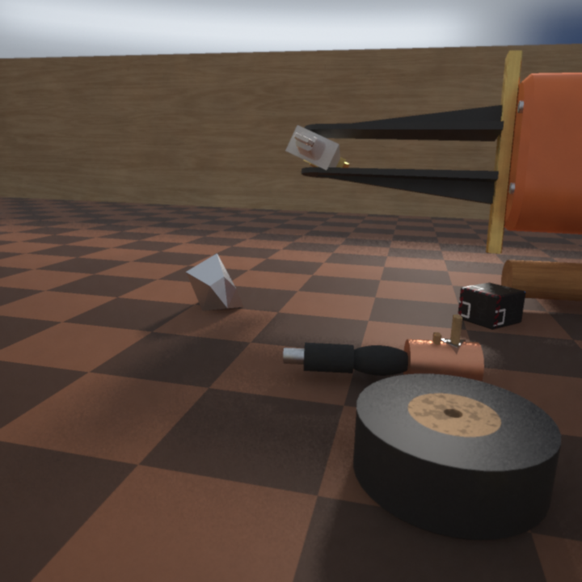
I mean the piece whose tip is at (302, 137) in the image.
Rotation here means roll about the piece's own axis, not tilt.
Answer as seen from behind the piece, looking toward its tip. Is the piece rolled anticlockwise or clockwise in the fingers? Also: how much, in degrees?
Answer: Anticlockwise, 23°
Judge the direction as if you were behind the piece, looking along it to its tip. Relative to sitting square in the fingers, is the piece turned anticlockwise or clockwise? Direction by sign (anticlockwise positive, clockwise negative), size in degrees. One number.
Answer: 23
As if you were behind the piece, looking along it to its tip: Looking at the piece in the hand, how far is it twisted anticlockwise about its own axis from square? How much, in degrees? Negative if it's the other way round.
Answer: 23
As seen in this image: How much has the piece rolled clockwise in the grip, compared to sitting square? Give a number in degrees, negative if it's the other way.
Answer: 23
